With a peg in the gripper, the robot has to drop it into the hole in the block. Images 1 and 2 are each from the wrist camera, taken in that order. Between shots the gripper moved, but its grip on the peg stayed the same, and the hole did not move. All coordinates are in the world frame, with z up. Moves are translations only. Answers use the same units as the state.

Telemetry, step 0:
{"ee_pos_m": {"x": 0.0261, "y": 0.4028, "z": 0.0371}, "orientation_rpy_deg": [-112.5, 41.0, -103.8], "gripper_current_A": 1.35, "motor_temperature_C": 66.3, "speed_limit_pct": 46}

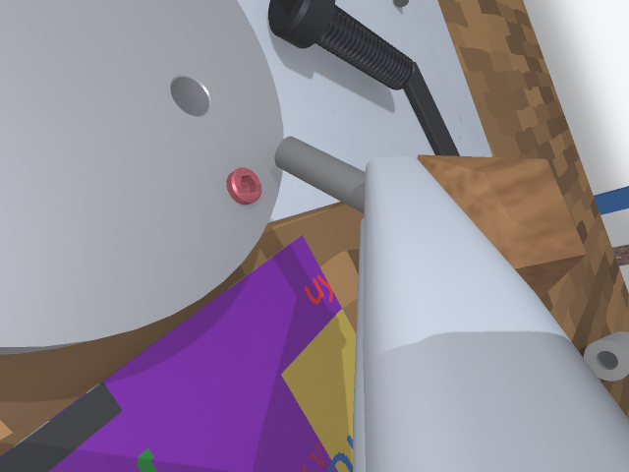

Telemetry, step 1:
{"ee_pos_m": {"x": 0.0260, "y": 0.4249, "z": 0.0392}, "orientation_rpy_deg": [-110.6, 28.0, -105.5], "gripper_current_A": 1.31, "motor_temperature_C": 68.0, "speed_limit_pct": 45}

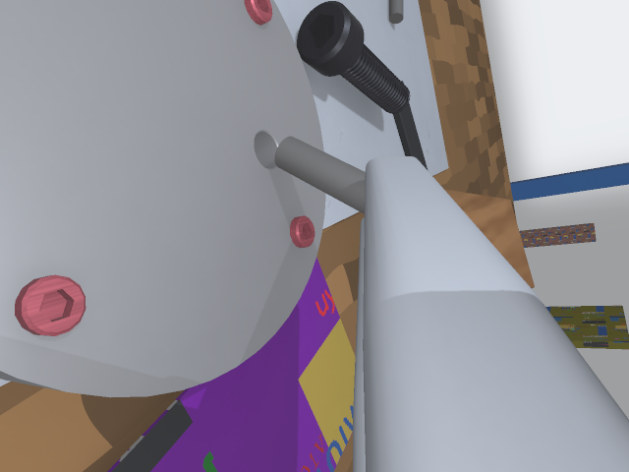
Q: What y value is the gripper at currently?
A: 0.4249
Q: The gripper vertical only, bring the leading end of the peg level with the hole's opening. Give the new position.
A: {"x": 0.0260, "y": 0.4249, "z": 0.0356}
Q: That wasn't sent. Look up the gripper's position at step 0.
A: {"x": 0.0261, "y": 0.4028, "z": 0.0371}
